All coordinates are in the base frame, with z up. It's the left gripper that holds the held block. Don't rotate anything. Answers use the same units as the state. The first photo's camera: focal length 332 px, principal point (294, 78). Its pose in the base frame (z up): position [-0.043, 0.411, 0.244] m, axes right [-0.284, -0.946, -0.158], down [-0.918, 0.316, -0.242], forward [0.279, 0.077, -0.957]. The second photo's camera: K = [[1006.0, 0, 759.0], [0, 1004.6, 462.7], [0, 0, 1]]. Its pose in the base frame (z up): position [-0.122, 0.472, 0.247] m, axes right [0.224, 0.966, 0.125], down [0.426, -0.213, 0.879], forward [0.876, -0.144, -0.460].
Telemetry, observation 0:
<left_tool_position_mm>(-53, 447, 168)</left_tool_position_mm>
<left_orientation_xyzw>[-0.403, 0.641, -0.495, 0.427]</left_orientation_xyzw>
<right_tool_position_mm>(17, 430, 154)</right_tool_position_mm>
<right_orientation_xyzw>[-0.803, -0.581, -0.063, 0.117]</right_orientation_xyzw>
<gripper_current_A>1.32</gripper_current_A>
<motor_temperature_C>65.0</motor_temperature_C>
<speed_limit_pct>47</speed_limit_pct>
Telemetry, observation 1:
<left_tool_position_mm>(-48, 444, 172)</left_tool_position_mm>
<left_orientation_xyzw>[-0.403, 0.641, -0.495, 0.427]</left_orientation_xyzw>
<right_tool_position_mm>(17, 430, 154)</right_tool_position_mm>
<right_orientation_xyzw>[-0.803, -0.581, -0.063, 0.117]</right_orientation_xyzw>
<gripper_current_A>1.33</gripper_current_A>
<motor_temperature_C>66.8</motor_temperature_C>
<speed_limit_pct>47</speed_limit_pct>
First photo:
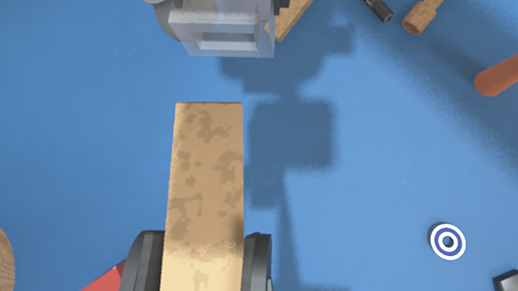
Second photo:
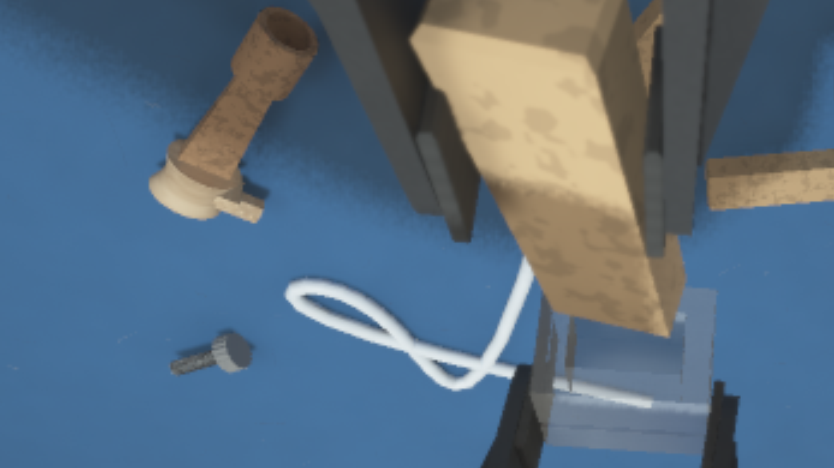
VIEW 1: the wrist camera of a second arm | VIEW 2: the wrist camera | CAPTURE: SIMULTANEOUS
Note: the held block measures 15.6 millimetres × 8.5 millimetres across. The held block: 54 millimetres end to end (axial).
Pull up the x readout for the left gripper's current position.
-48
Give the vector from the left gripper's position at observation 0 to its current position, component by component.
(5, -3, 4)
